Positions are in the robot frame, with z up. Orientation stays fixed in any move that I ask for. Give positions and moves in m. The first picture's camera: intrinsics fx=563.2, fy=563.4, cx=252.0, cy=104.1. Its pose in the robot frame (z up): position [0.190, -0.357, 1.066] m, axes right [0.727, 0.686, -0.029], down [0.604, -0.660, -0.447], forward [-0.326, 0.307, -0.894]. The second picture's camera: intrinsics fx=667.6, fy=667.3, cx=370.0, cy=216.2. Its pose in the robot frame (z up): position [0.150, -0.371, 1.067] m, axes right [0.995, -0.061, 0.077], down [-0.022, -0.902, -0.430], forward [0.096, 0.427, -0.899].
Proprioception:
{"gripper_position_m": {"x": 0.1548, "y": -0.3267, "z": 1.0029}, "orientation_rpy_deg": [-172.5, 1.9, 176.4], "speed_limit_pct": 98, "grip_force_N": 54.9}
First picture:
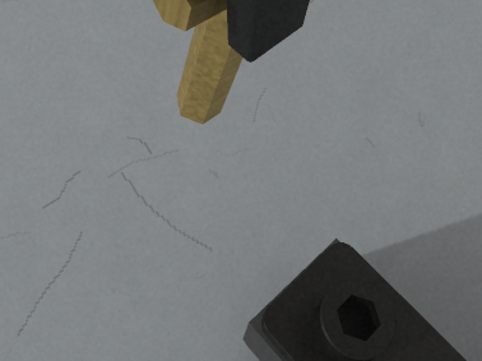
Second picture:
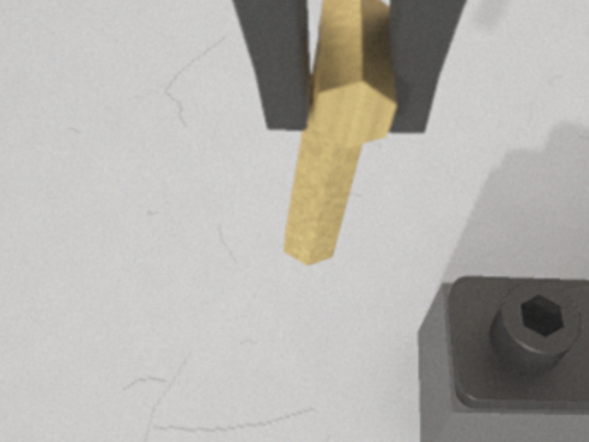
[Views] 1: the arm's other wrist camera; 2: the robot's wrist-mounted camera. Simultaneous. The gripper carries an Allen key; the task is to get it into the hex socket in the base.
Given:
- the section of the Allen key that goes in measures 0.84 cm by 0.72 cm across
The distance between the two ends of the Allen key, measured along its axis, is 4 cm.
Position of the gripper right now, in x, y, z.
{"x": 0.1548, "y": -0.3267, "z": 1.0029}

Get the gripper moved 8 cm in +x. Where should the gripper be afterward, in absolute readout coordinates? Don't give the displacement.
{"x": 0.2348, "y": -0.3267, "z": 1.0029}
